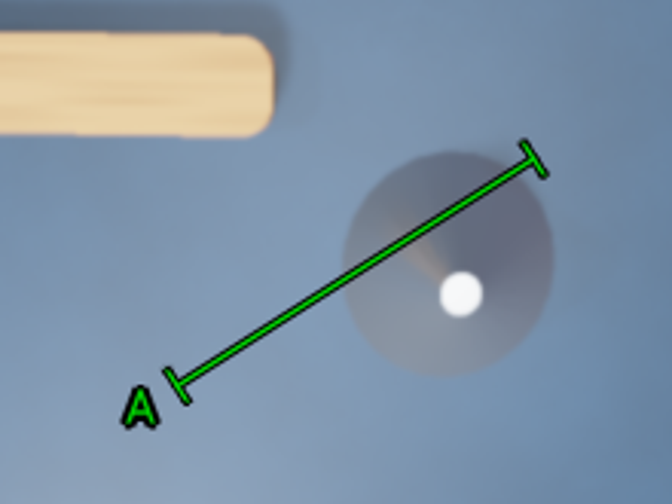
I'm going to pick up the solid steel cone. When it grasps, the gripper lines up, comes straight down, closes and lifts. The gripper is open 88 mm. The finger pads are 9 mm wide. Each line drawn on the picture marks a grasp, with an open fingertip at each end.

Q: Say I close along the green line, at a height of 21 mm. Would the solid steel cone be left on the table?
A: Yes
